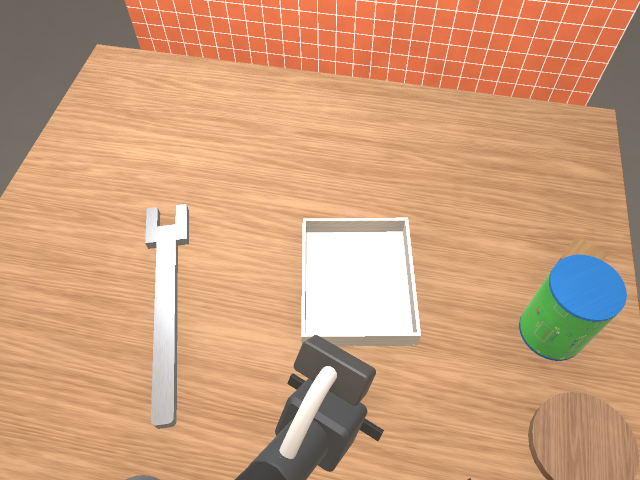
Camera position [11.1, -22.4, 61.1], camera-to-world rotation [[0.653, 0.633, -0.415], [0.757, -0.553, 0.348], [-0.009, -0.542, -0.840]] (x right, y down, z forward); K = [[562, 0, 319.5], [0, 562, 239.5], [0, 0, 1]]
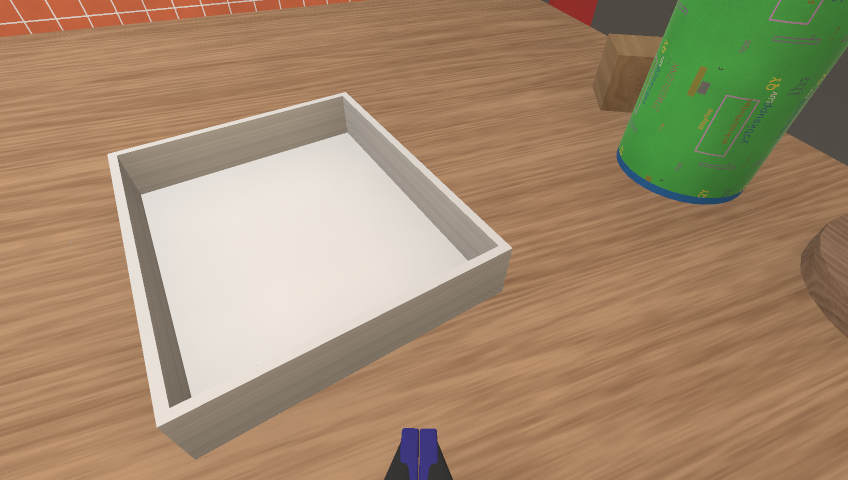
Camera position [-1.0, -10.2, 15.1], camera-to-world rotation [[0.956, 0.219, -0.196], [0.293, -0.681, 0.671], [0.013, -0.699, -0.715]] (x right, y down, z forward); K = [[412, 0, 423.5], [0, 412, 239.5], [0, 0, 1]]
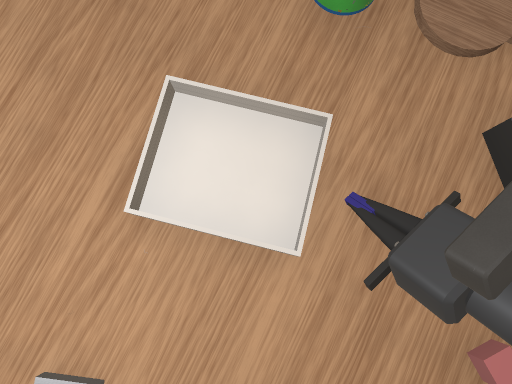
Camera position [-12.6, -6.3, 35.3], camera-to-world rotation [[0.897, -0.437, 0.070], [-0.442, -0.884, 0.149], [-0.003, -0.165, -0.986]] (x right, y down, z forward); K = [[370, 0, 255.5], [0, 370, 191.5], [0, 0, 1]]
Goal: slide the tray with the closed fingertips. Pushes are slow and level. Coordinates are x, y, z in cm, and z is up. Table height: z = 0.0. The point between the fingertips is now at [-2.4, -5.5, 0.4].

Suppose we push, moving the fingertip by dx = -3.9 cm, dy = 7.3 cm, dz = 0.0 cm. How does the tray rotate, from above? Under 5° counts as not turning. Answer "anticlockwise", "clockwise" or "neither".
anticlockwise

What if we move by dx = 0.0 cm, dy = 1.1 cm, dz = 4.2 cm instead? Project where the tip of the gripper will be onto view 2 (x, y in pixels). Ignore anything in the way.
[431, 349]

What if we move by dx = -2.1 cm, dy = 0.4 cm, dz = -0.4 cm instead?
[366, 415]
